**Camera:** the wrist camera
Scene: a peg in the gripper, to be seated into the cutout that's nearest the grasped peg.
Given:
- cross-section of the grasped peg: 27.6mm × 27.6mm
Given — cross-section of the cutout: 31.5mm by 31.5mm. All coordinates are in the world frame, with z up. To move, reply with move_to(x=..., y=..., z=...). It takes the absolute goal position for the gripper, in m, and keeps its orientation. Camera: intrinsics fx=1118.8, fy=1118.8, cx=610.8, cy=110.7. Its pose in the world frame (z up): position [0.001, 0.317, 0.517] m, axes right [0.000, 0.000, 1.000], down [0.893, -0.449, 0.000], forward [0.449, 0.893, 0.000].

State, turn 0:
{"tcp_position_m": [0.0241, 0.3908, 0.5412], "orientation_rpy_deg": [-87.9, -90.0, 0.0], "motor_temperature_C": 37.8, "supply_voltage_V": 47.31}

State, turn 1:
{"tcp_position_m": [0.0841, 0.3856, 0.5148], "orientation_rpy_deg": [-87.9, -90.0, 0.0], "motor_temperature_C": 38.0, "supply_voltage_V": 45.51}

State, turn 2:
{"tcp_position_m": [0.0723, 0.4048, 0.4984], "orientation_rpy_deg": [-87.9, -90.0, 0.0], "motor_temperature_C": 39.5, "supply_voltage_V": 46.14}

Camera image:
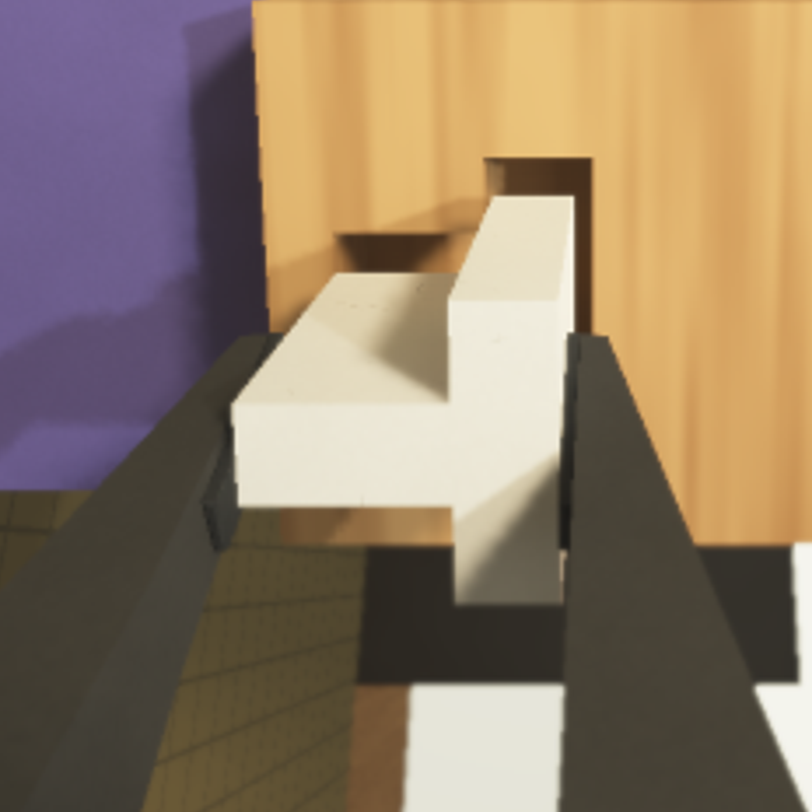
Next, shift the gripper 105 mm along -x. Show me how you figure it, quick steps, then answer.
Now at [0.0723, 0.4048, 0.4984]
Move by [-0.1050, 0.0000, 0.0000]
x: 0.0723 - 0.1050 = -0.0327
y: 0.4048 + 0.0000 = 0.4048
z: 0.4984 + 0.0000 = 0.4984
Answer: move_to(x=-0.0327, y=0.4048, z=0.4984)
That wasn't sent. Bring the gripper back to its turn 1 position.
move_to(x=0.0841, y=0.3856, z=0.5148)
